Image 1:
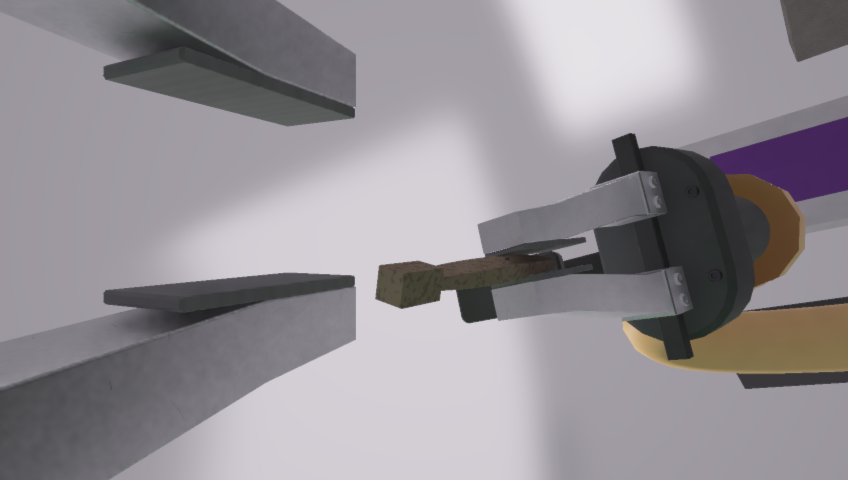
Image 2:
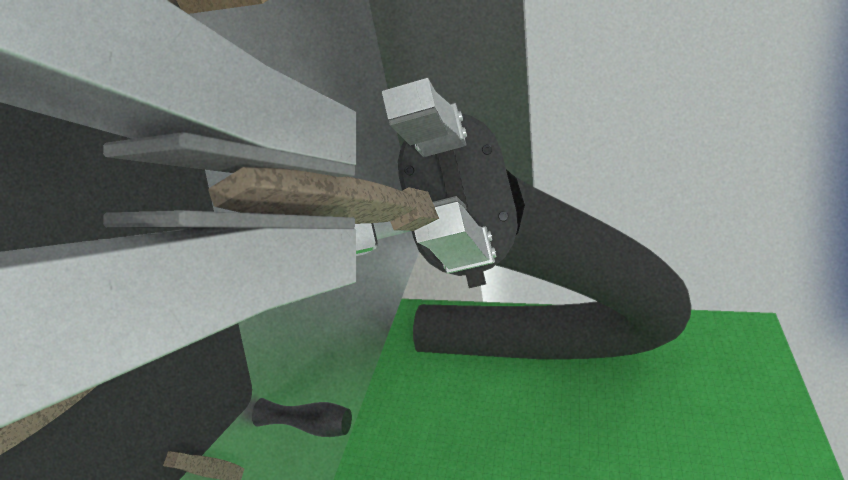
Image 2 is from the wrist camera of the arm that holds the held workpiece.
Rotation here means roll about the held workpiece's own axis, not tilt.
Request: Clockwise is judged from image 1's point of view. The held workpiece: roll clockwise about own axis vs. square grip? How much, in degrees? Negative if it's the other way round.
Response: 24
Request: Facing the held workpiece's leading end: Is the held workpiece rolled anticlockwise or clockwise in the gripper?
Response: clockwise
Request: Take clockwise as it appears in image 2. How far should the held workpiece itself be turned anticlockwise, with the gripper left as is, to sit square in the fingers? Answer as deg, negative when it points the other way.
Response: -24
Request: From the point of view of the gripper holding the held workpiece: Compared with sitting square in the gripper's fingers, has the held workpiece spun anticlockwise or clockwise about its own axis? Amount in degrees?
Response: anticlockwise, 24 deg
